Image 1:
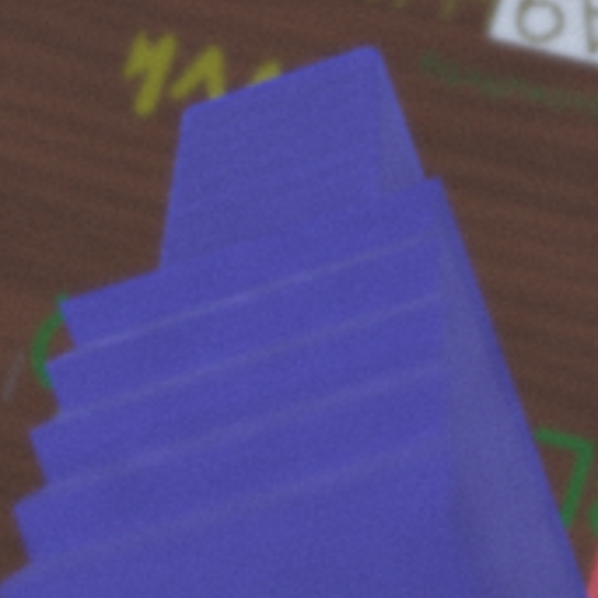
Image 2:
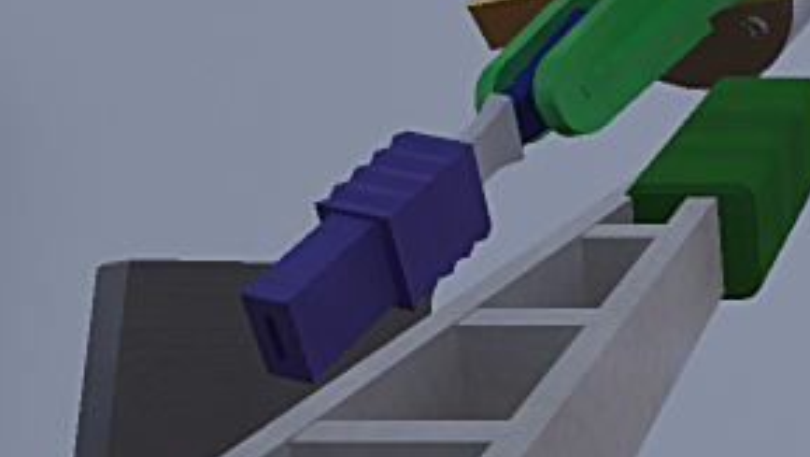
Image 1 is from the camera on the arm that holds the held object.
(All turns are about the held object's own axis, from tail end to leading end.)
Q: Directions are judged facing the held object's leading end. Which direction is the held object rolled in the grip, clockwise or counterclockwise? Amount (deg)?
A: Clockwise, 19 deg

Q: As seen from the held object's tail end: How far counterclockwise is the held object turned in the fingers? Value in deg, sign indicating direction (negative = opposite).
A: 19

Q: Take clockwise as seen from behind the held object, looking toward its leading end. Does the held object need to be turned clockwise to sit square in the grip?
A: Yes

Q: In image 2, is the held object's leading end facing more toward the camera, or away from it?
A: Toward

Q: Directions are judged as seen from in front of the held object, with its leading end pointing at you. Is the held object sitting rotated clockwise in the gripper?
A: Yes
